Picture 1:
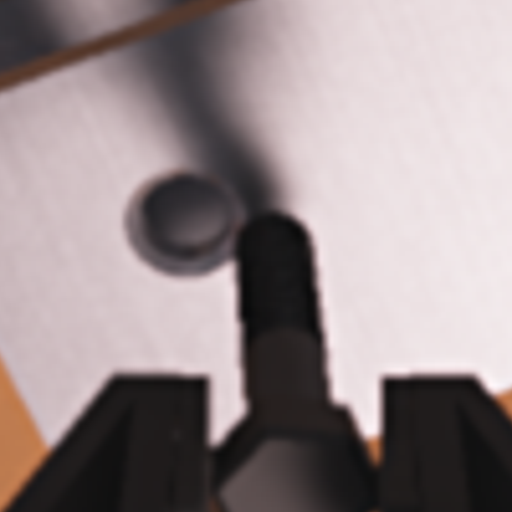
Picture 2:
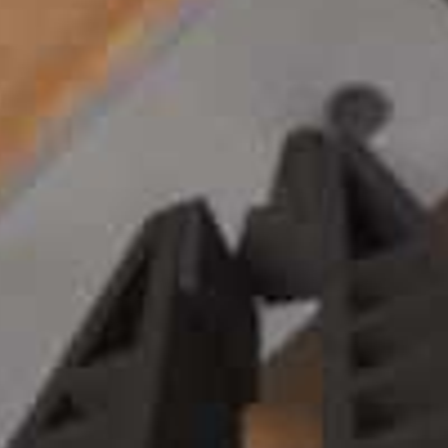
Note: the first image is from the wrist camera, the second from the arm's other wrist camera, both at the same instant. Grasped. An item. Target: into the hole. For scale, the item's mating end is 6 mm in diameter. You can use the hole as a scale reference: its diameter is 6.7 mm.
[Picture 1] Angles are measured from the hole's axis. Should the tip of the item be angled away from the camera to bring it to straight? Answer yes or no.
yes
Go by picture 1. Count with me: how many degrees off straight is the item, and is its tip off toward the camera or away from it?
2 degrees, toward the camera.
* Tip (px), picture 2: (307, 150)
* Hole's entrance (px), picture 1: (185, 224)
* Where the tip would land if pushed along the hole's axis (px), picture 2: (308, 138)
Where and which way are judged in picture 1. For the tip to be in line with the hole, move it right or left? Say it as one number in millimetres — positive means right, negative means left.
-6.2
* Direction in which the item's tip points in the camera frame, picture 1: [-0.09, -0.54, 0.84]
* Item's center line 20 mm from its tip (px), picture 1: (287, 396)
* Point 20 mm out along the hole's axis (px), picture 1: (174, 358)
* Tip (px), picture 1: (273, 246)
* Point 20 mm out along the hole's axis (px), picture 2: (360, 182)
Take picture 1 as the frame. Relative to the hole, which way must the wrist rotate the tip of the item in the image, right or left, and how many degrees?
Right, 3 degrees
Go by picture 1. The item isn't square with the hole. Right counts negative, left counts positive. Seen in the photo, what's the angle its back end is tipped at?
-3°
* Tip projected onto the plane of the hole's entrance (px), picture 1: (274, 223)
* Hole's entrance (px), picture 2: (358, 118)
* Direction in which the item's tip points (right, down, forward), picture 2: [0.05, -0.38, 0.93]
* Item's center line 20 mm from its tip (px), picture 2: (292, 216)
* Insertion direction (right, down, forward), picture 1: [-0.04, -0.51, 0.86]
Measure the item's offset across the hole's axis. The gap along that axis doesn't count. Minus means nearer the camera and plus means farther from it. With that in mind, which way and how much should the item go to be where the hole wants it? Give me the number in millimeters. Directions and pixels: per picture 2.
-2.6 mm
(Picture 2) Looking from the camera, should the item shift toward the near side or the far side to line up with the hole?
Near side
